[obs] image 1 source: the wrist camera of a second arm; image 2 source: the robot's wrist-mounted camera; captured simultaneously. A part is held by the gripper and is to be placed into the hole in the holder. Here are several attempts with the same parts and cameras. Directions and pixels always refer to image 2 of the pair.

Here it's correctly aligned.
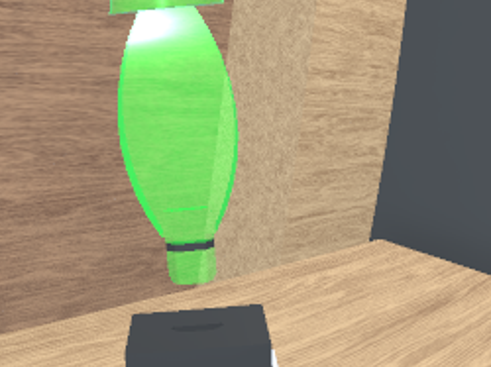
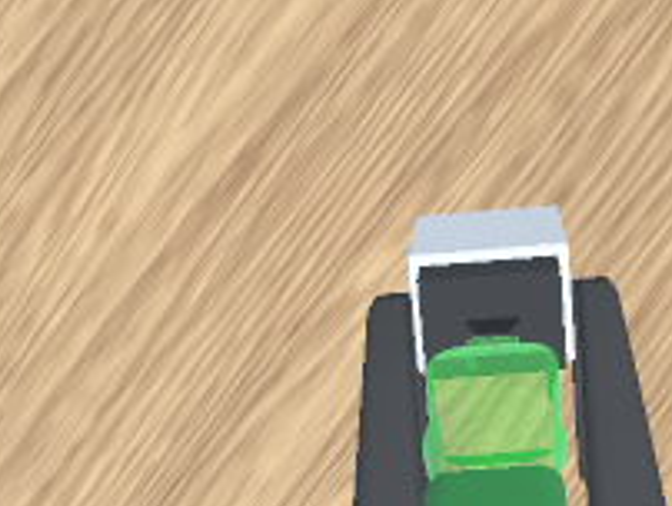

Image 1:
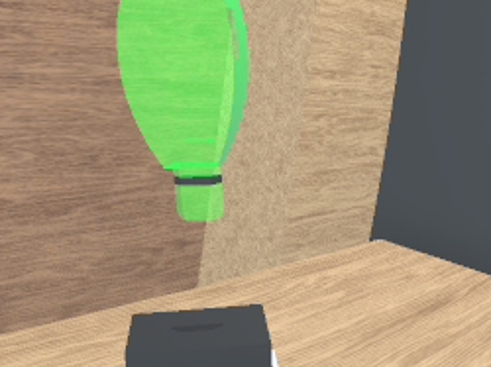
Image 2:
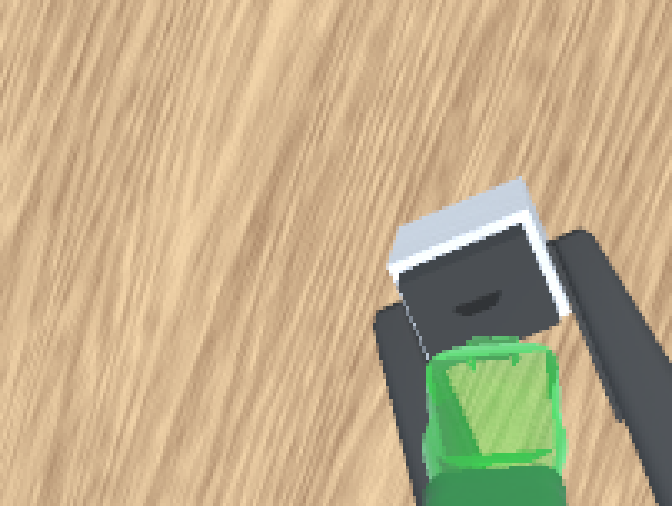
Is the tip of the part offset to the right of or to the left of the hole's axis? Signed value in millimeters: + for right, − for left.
1.8

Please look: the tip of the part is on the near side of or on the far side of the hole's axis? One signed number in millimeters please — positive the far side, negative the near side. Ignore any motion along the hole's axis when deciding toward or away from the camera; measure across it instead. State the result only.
0.3

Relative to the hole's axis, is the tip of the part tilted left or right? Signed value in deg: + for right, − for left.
0

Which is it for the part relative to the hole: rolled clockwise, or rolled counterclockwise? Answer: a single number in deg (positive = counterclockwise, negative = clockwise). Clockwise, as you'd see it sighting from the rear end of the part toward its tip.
-18

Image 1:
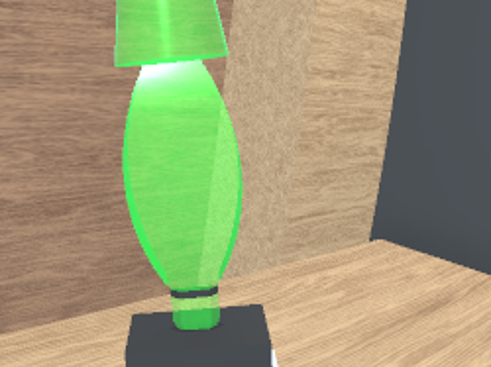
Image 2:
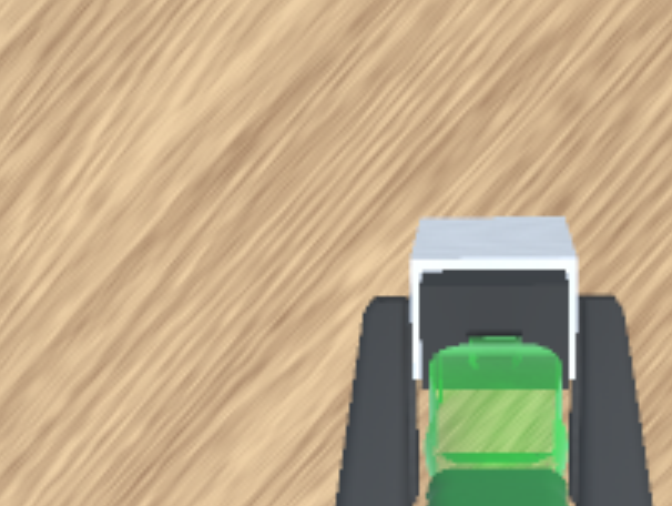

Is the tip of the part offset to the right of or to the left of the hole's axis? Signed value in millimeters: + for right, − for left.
0.0

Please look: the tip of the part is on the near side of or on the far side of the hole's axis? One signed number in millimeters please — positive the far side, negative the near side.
0.3

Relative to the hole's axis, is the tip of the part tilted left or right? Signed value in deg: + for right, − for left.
0

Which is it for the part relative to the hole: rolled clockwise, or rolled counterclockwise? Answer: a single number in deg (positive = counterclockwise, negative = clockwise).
0

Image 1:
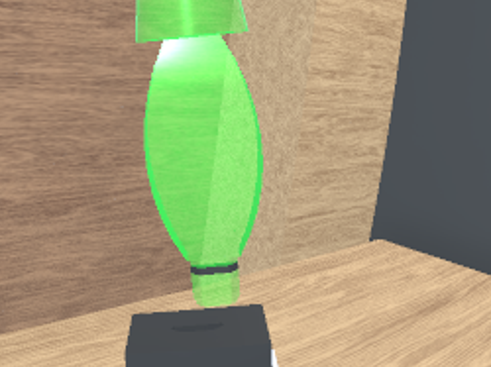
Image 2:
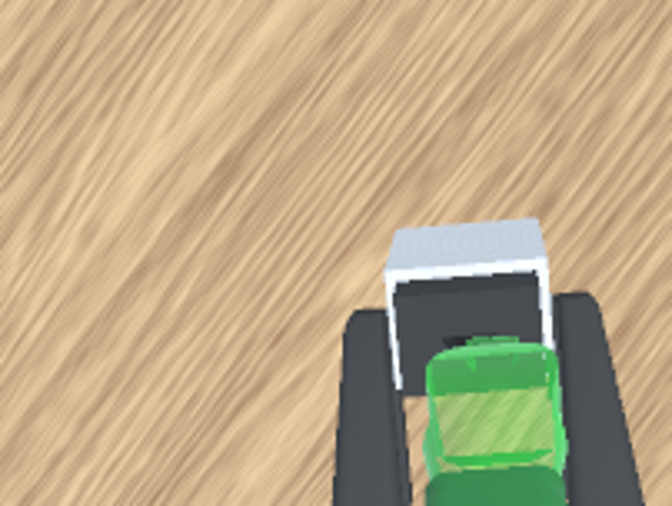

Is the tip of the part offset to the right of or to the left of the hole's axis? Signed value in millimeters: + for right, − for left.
2.9

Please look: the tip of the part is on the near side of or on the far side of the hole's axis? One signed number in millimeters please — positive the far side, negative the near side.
-1.1

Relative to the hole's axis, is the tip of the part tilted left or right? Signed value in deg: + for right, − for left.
0

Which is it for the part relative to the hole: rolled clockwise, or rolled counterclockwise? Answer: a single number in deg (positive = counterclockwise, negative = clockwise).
0
